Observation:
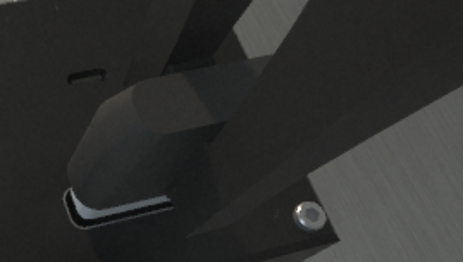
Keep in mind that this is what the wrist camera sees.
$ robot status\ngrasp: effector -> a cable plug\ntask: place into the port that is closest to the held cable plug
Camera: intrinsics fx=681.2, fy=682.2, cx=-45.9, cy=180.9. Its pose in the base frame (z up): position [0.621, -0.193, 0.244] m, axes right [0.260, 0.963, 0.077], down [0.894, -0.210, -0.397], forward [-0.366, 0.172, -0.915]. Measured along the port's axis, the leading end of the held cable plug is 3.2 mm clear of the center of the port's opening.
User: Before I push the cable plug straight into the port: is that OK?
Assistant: Yes. It's lined up and straight, so guide it straight in.

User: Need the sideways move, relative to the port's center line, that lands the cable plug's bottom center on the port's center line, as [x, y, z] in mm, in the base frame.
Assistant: [0.0, 0.0, 0.0]

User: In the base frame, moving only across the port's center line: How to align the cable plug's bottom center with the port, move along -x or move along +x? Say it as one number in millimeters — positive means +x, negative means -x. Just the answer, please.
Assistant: 0.0

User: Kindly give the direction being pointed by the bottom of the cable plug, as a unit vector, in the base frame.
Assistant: [0.00, 0.00, -1.00]

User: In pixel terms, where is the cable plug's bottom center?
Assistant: [139, 188]

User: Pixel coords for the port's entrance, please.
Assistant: [134, 195]

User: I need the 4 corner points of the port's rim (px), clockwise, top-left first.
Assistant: [61, 191], [189, 162], [205, 198], [75, 229]

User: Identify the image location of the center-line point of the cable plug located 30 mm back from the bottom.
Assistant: [206, 109]

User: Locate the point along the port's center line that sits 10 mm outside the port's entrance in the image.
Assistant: [152, 173]

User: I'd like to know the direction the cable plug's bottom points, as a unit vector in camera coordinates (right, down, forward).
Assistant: [-0.08, 0.40, 0.92]

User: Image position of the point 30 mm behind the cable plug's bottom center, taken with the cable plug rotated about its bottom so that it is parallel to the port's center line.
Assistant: [206, 109]

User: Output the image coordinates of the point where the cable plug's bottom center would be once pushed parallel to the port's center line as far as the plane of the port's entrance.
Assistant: [134, 195]
